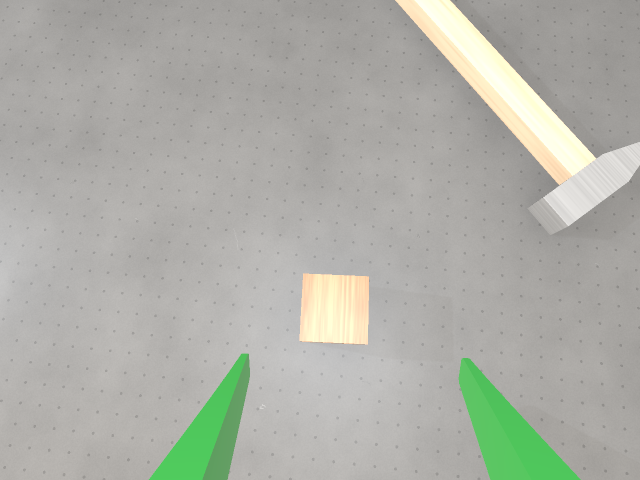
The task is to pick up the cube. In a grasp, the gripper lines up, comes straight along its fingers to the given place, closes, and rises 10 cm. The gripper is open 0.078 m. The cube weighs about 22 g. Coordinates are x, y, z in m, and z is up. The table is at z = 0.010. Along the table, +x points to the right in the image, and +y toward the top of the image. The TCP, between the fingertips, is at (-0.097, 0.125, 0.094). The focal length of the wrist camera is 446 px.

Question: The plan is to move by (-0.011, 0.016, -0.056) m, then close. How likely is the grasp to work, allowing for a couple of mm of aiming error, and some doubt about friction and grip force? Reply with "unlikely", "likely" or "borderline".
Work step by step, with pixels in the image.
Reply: Open fingertips: (246, 326) and (402, 329)
Their height above the table: 0.029 m
Way in: clear.
The fingers overlap it by 0.008 m from their tips.
Width at the pads: 0.033 m
Once gripped, the pads press on it head-on.
Weight: about 22 g
Center of mass: (334, 310)
The pads can hold that.
Answer: likely
